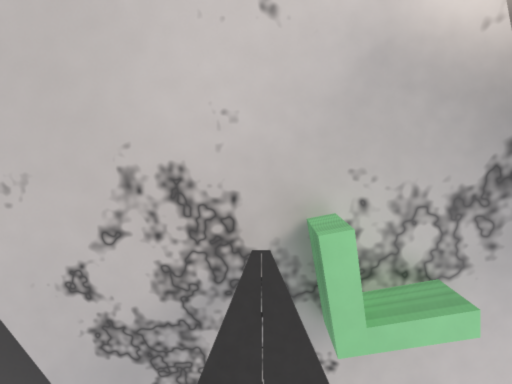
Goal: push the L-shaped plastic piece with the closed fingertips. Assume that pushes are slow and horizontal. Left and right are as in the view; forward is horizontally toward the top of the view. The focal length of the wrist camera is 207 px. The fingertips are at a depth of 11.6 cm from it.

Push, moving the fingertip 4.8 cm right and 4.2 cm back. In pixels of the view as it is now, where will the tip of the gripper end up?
(340, 326)

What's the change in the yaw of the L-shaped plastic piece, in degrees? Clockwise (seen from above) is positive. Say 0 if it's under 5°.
-9

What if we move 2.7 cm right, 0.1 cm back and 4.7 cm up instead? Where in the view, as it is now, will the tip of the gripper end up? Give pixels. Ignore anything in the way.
(343, 337)

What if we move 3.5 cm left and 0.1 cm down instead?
(200, 259)

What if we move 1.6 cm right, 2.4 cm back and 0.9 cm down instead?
(286, 288)

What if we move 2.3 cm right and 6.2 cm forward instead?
(308, 146)

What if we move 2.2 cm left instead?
(221, 260)

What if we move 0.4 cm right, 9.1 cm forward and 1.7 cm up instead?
(272, 70)

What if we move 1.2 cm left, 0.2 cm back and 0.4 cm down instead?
(240, 260)
